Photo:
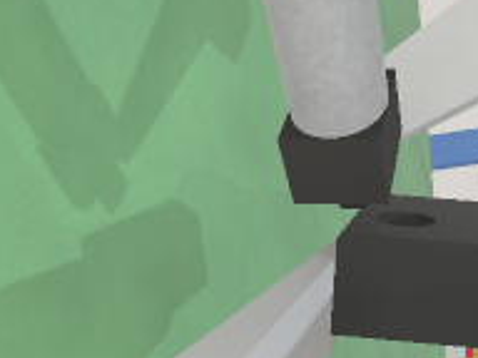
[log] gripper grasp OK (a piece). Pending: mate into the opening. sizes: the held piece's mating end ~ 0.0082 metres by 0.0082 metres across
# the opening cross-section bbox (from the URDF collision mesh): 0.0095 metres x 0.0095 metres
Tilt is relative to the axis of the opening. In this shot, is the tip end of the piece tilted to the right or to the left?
It's tilted to the right.

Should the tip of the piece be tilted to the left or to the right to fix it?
The tip should be tilted to the left.

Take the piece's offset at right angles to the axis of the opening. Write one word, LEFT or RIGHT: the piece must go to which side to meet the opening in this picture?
RIGHT

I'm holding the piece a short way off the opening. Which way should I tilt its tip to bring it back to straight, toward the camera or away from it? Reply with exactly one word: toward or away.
toward

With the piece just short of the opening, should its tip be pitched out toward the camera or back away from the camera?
Out toward the camera
